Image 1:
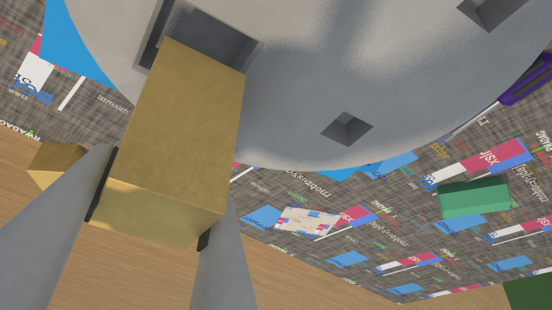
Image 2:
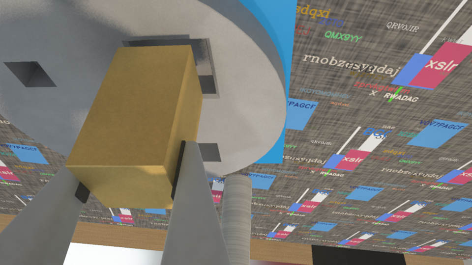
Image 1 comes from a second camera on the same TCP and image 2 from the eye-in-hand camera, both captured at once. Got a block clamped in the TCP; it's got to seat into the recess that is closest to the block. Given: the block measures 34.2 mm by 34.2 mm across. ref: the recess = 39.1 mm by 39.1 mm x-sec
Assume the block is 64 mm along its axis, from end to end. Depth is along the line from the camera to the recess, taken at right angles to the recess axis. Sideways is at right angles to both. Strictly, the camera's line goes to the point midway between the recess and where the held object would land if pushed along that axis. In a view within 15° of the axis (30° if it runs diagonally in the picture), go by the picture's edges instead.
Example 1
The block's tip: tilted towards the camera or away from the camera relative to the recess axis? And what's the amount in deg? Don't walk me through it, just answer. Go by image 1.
2° towards
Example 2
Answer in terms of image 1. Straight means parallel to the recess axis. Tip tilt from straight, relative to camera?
2° toward the camera.
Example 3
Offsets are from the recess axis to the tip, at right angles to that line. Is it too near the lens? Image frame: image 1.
No
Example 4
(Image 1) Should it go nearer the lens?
Yes
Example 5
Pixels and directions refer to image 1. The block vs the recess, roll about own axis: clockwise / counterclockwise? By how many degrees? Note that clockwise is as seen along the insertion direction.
0°
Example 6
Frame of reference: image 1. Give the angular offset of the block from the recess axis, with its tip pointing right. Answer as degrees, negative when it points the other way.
+1
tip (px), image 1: (192, 83)
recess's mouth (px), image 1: (195, 56)
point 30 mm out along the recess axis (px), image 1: (182, 105)
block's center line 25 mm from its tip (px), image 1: (179, 127)
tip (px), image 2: (163, 73)
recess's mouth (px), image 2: (175, 72)
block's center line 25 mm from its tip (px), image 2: (153, 111)
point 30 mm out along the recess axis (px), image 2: (164, 116)
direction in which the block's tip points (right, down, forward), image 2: [0.05, -0.79, 0.60]
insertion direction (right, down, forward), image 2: [0.05, -0.82, 0.57]
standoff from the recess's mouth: 8.5 mm
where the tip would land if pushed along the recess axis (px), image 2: (167, 62)
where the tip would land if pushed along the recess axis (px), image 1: (195, 70)
